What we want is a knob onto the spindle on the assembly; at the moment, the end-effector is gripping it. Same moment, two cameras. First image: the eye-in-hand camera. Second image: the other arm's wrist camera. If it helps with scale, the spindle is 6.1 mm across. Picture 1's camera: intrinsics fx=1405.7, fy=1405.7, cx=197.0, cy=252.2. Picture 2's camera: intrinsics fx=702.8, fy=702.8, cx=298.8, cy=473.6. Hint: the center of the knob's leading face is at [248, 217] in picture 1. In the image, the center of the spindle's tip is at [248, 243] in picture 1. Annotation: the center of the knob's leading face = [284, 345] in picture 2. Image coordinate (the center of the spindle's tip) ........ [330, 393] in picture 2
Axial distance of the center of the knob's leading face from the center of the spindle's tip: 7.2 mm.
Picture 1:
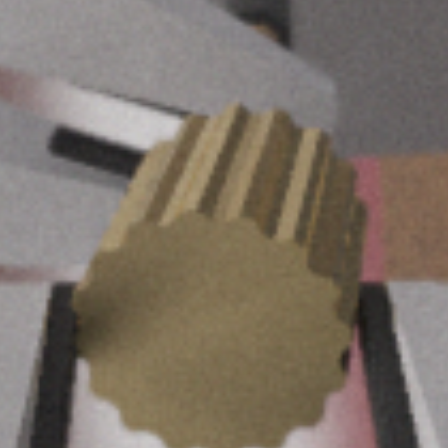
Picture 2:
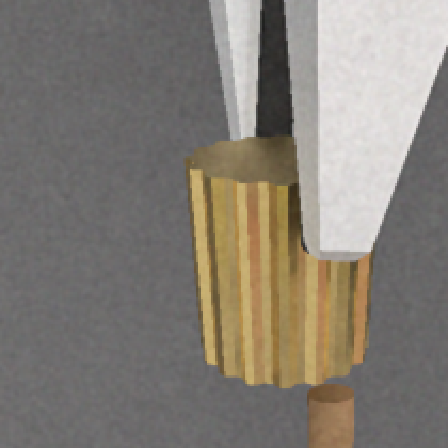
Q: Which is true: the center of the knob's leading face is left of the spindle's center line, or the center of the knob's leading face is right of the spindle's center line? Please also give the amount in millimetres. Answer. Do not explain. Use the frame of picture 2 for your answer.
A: Left, 5.7 mm
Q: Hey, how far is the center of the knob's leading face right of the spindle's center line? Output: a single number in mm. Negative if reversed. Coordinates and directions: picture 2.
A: -5.7
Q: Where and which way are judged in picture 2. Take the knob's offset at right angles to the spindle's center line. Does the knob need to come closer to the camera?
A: No.
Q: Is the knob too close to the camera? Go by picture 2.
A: Yes.
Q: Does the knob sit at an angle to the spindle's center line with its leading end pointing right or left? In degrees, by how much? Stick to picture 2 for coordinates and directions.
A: Left, 1°
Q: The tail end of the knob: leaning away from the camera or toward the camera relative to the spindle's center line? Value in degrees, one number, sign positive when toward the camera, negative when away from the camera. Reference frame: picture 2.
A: 6
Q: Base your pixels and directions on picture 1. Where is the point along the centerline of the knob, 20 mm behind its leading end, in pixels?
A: [212, 330]
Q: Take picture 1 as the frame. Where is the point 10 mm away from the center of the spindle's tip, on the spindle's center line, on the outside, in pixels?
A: [246, 294]
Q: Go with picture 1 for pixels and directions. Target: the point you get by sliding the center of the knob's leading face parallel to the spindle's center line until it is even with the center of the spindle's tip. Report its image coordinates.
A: [249, 183]
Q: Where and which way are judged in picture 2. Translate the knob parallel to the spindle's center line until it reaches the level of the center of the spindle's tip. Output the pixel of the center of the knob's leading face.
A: [286, 399]
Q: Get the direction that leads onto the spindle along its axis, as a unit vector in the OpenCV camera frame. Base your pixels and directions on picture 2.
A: [0.02, 0.86, 0.52]
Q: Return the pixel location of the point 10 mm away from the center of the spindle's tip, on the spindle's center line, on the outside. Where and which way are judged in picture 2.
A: [331, 318]
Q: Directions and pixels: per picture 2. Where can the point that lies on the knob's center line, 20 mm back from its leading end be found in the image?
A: [283, 174]
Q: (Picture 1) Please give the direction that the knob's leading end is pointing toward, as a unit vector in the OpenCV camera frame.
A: [0.16, -0.43, 0.89]
